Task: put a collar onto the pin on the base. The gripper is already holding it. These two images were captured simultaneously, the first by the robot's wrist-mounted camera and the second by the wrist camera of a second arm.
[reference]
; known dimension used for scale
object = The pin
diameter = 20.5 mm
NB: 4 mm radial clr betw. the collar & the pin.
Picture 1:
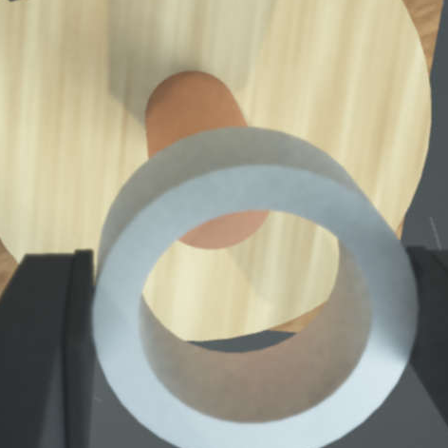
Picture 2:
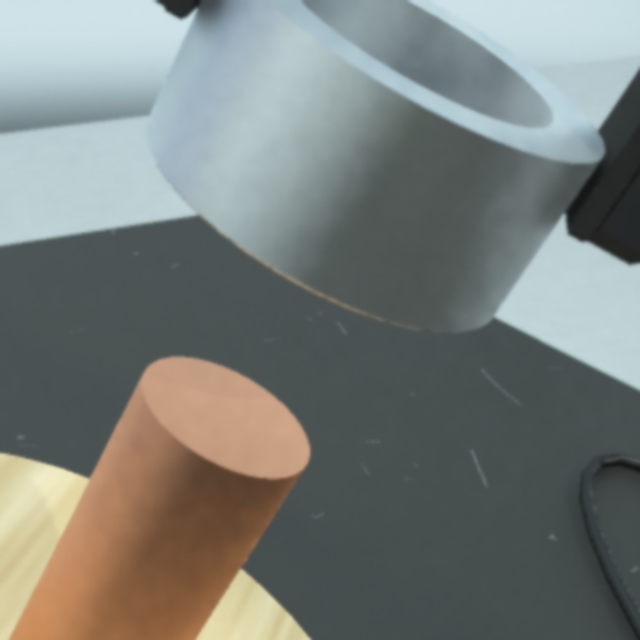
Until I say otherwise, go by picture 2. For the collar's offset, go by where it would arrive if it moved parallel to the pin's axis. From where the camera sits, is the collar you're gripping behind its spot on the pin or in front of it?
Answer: Behind
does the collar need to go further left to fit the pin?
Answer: no
